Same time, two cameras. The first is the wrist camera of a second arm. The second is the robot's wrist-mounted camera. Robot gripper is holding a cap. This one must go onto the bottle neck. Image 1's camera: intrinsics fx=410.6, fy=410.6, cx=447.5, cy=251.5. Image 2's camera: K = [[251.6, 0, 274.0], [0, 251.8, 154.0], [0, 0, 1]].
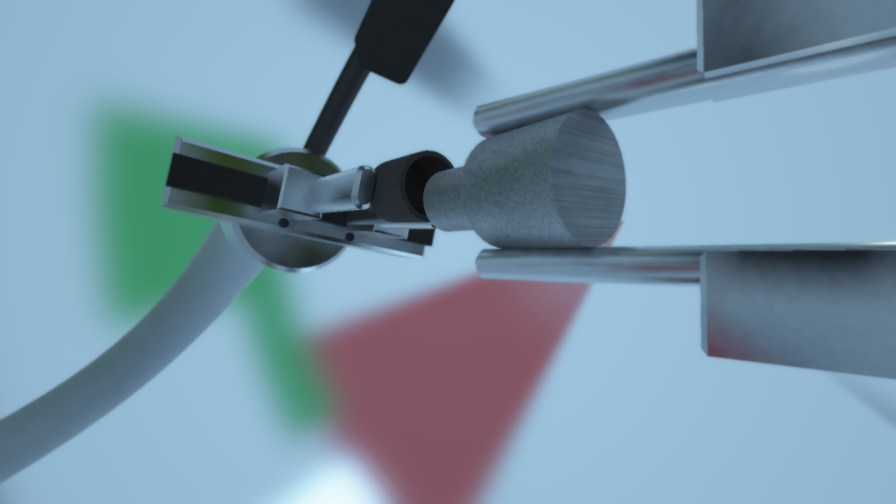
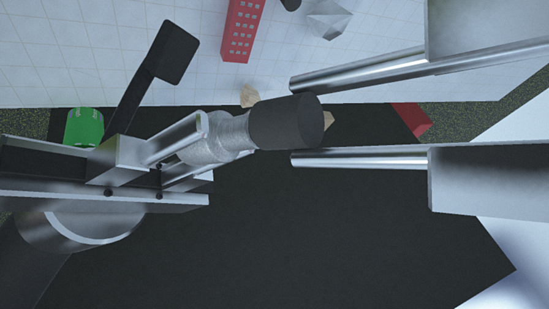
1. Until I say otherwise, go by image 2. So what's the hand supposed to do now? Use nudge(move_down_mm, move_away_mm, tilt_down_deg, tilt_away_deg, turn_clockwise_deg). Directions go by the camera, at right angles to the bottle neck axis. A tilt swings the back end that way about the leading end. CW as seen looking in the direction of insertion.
nudge(1.5, 5.3, -3, 5, 0)
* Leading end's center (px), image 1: (431, 186)
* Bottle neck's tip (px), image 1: (446, 201)
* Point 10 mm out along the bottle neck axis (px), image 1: (426, 204)
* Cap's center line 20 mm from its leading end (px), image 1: (400, 190)
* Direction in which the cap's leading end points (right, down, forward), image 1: [0.57, 0.05, -0.82]
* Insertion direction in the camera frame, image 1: [0.64, 0.00, -0.77]
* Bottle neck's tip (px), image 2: (257, 130)
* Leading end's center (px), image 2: (264, 125)
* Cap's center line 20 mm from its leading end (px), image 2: (303, 121)
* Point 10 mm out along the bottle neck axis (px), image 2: (275, 127)
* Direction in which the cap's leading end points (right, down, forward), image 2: [-0.80, 0.02, 0.60]
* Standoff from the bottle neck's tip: 8.0 mm
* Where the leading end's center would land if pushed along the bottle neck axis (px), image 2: (250, 128)
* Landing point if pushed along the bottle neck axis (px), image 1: (448, 182)
